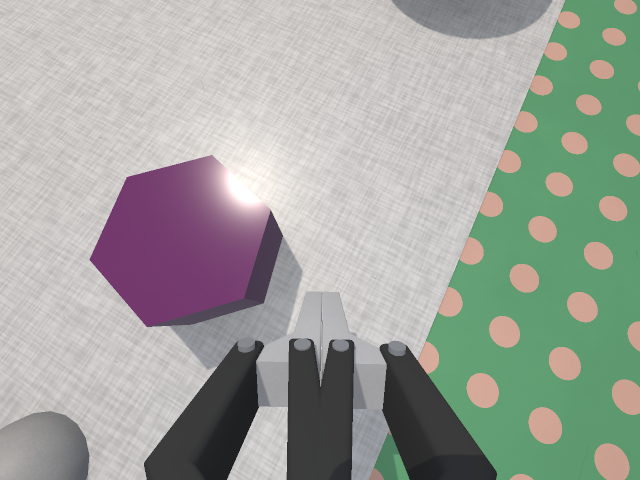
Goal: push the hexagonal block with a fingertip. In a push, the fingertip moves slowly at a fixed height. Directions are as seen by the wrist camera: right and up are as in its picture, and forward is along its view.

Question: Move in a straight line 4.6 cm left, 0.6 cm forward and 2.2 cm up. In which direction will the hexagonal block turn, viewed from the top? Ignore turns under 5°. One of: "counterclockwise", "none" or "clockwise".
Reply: none
